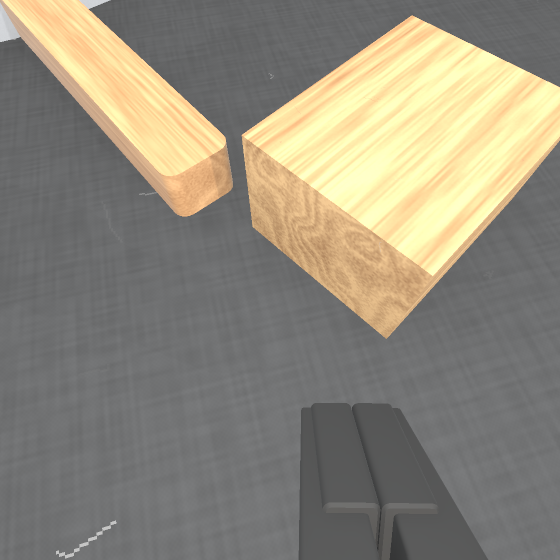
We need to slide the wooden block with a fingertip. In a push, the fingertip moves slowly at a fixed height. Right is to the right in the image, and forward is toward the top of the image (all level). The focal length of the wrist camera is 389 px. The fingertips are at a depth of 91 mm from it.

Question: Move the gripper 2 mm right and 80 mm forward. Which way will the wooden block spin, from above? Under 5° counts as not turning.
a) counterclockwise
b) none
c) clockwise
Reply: c
